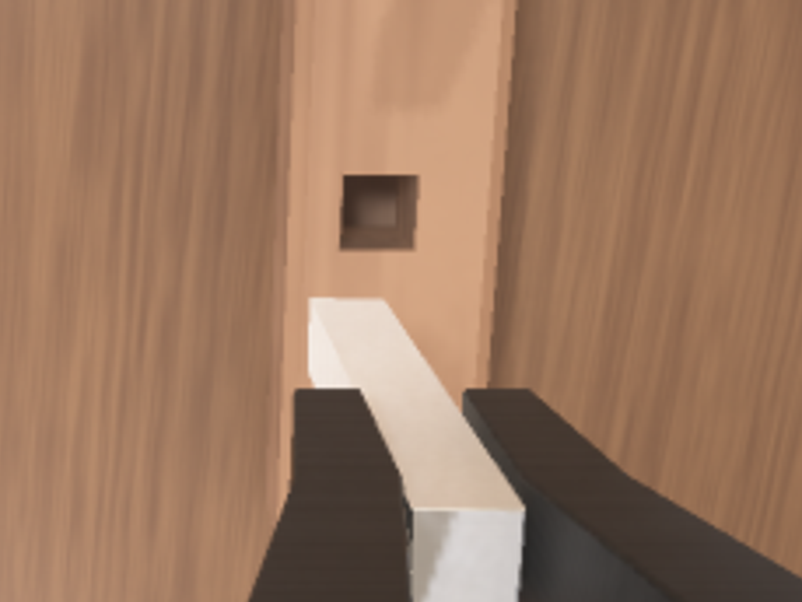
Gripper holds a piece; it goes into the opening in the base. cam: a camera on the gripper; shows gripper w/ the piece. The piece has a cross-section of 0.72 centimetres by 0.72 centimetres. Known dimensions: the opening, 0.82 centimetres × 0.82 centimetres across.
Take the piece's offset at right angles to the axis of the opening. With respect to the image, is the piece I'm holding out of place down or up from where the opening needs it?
down

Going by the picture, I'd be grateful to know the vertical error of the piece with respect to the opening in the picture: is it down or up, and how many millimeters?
Down, 8 mm

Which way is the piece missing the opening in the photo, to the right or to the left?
It's missing it to the left.

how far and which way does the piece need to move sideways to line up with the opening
6 mm right

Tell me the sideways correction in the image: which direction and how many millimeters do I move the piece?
Right, 6 mm
